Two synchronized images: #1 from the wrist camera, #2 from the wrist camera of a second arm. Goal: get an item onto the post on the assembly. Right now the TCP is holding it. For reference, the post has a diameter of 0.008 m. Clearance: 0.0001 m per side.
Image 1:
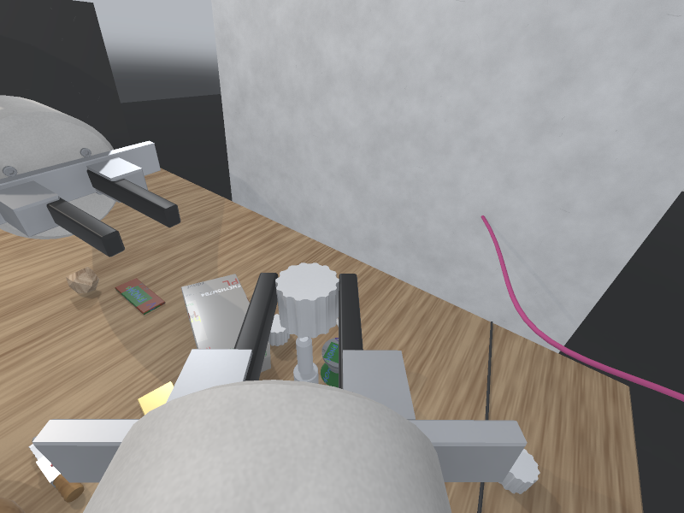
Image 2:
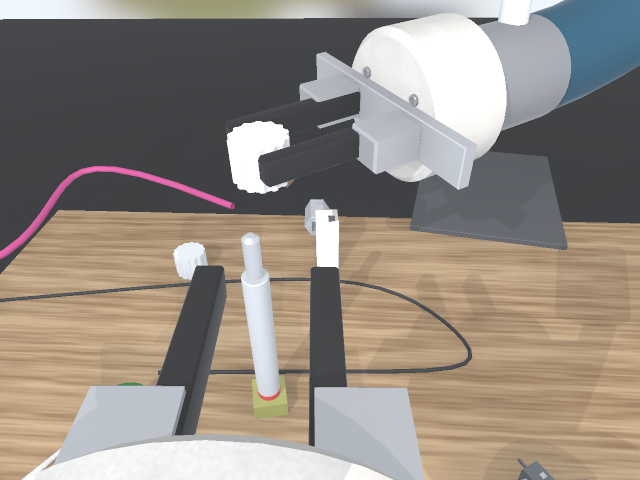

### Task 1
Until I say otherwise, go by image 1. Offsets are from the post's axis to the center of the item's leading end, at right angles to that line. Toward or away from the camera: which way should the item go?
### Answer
Away from the camera
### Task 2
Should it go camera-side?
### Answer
No.
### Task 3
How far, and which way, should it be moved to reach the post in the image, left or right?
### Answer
2.9 mm left
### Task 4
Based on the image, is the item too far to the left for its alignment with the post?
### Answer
No
